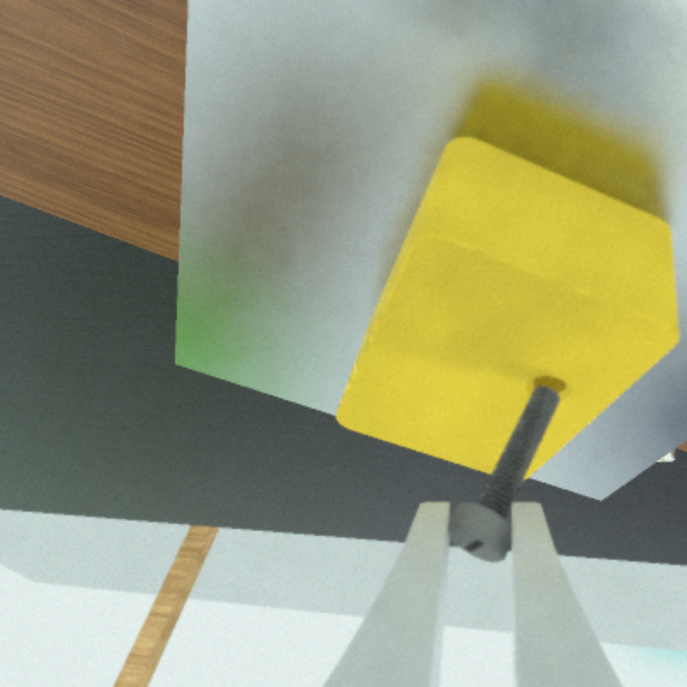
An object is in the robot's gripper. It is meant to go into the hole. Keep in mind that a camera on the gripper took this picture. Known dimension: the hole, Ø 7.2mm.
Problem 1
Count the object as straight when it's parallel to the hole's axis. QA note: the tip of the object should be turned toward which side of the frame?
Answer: Left
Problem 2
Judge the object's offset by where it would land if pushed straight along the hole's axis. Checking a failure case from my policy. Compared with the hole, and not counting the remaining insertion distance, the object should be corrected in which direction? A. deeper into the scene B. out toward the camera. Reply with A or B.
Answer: A
